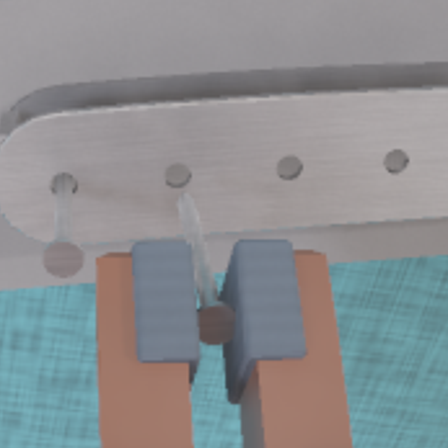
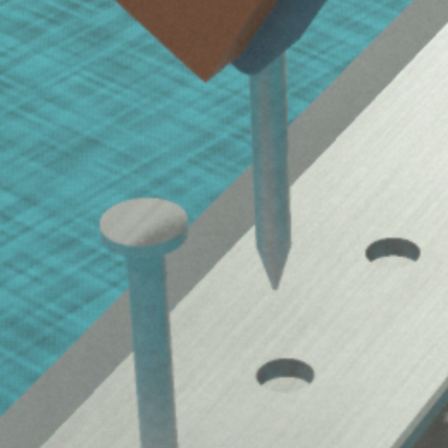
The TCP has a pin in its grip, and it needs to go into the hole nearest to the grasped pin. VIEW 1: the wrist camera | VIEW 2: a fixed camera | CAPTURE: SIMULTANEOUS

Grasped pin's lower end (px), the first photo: (183, 192)
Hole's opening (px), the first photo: (177, 176)
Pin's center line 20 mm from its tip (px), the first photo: (198, 253)
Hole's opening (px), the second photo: (285, 375)
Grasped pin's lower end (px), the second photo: (275, 289)
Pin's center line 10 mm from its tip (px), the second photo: (271, 177)
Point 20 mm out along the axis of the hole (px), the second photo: (278, 156)
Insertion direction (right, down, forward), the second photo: [0.07, 0.78, 0.62]
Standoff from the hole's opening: 8 mm
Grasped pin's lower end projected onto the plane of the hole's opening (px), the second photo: (278, 372)
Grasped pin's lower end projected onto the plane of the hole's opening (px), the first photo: (177, 172)
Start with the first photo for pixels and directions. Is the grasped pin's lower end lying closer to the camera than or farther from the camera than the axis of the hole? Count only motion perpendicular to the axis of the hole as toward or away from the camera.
Closer
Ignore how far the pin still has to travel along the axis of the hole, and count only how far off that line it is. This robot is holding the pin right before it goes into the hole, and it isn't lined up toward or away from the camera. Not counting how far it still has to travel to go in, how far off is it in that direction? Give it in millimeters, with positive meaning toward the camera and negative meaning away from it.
+1 mm
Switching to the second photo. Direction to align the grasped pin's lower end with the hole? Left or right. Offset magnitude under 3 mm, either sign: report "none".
none
